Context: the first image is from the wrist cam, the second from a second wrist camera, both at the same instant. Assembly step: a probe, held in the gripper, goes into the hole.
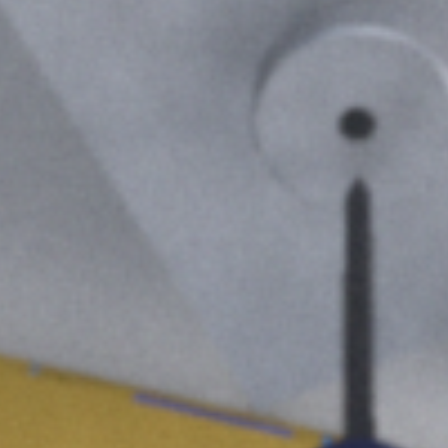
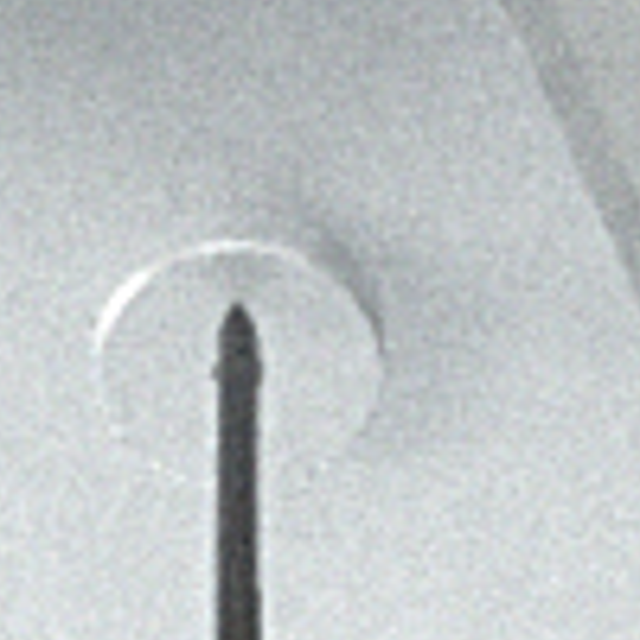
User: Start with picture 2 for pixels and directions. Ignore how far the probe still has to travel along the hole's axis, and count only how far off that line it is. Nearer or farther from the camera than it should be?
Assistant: nearer
